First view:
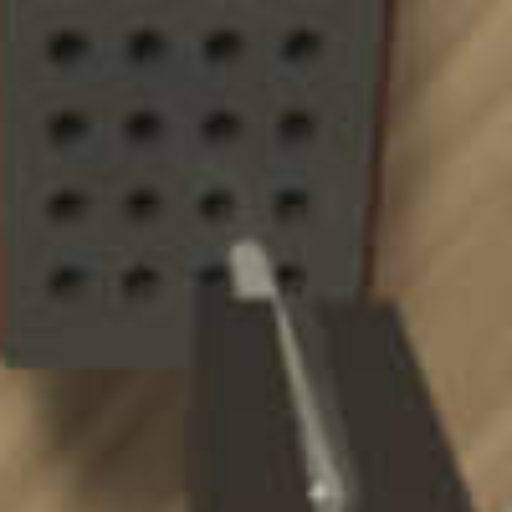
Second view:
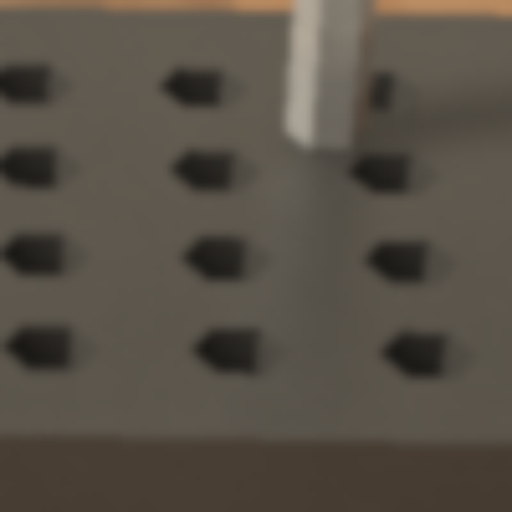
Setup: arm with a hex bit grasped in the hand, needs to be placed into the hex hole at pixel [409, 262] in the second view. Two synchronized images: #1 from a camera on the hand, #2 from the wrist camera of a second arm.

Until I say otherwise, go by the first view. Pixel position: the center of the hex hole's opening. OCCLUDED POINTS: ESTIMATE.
[141, 283]
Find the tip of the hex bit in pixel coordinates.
[246, 257]
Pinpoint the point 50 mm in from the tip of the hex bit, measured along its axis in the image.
[289, 402]
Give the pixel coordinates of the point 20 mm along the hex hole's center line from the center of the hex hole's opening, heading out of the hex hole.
[152, 342]
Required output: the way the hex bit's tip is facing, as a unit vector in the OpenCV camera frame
[-0.02, -0.41, 0.91]
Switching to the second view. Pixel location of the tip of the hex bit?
[326, 133]
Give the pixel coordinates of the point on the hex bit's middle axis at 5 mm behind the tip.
[331, 61]
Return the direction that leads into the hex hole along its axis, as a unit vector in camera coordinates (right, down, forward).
[-0.02, 0.72, 0.69]
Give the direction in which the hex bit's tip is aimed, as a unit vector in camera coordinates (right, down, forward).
[0.03, 0.70, 0.71]
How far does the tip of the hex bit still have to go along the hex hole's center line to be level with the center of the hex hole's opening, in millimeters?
0.3 mm
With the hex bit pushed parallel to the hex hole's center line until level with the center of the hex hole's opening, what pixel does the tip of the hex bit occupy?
[325, 137]
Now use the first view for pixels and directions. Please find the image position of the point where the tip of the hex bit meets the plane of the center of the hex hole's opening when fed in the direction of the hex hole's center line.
[246, 256]
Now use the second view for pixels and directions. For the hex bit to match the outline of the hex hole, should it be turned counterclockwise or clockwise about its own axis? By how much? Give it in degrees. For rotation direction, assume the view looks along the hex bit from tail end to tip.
Unclear from this view: somewhere between 16° clockwise and 12° counterclockwise. A closer look or another angle would help.
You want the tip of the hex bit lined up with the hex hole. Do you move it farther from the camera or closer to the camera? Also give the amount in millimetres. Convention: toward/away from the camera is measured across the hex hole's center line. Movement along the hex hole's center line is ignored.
Closer, 13.7 mm
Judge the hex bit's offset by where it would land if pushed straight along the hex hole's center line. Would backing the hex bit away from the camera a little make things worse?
Yes
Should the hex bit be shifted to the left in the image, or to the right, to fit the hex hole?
It should be shifted to the right.
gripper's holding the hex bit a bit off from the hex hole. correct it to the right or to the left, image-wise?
to the right
